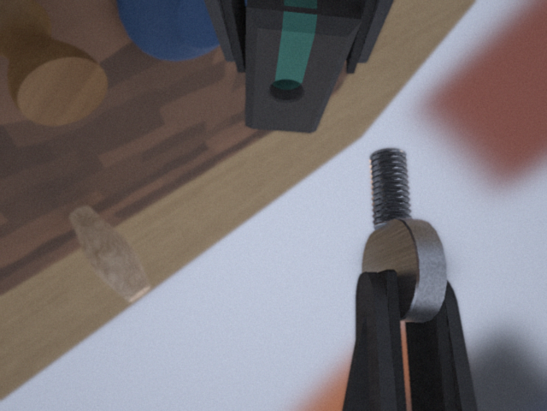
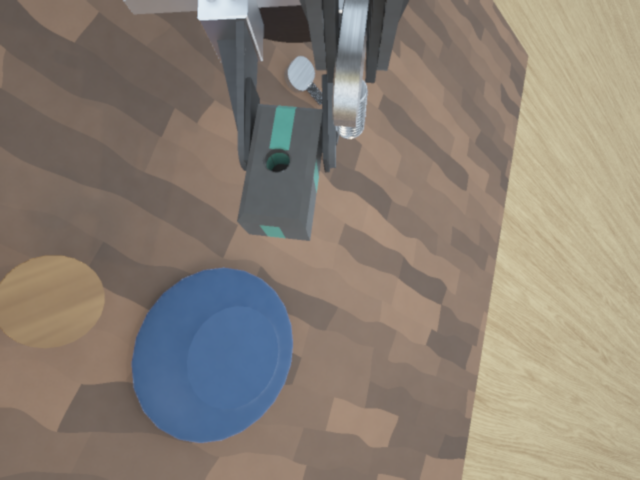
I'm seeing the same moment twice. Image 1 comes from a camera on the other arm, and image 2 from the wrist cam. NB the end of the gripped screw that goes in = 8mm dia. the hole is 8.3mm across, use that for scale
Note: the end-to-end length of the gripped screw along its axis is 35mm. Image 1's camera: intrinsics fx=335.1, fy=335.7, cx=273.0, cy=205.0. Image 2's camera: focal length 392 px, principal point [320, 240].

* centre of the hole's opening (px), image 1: [286, 91]
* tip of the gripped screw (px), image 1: [387, 155]
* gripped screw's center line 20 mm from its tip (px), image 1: [393, 245]
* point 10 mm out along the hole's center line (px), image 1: [284, 128]
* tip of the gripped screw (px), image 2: [349, 126]
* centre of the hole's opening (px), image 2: [277, 159]
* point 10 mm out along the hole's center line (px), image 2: [271, 144]
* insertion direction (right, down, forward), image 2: [0.06, 0.23, 0.97]
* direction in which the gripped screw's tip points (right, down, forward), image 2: [0.06, 0.24, 0.97]
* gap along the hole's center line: 17.1 mm
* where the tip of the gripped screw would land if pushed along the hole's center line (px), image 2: [348, 154]
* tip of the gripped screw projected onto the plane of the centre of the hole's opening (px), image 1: [382, 89]

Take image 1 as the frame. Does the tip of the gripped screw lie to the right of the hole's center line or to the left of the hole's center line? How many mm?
right, 22.7 mm

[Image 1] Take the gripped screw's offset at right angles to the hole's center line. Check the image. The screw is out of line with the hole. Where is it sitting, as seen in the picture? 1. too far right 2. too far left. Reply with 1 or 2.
1
